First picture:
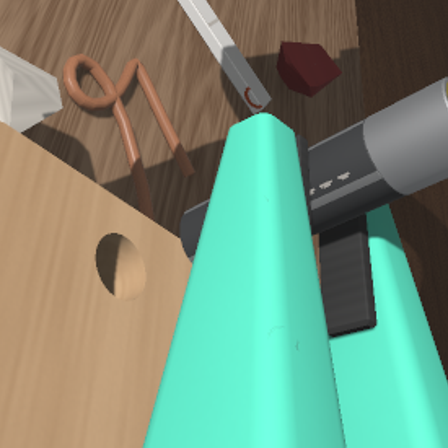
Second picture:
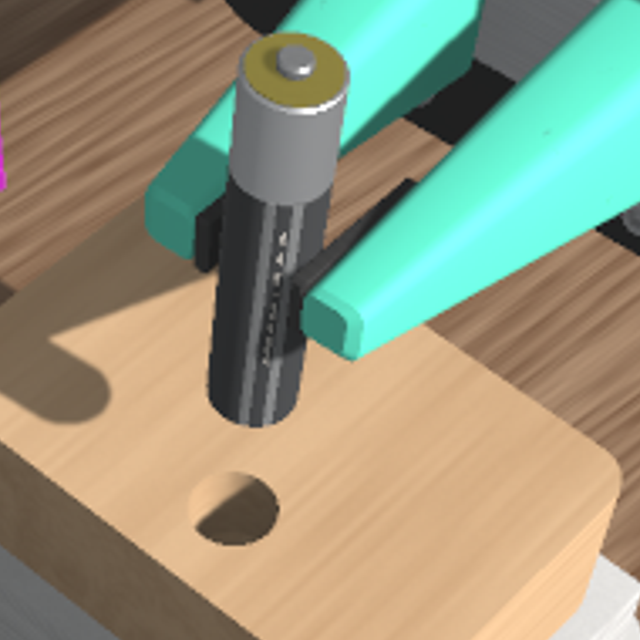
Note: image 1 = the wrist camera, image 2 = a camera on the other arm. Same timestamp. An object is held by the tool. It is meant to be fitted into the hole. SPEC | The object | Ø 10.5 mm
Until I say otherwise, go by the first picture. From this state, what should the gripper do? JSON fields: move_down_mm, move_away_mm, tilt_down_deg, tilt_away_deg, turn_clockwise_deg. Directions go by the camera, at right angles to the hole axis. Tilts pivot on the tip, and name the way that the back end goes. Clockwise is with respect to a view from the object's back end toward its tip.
{"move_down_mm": -2.0, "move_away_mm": 1.7, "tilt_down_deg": 0, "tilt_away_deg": 3, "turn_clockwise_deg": 0}
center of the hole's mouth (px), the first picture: (121, 266)
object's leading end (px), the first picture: (203, 242)
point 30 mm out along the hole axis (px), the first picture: (263, 198)
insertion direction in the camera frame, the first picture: [-0.71, 0.48, 0.52]
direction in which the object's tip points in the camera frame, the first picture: [-0.67, 0.49, 0.56]
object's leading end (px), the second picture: (252, 392)
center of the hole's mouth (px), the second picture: (233, 508)
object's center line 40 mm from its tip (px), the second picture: (290, 104)
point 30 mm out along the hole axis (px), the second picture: (240, 332)
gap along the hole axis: 18.3 mm
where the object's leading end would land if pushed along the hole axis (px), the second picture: (246, 495)
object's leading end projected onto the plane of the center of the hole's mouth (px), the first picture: (119, 281)
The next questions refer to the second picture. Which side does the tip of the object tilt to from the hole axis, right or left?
left
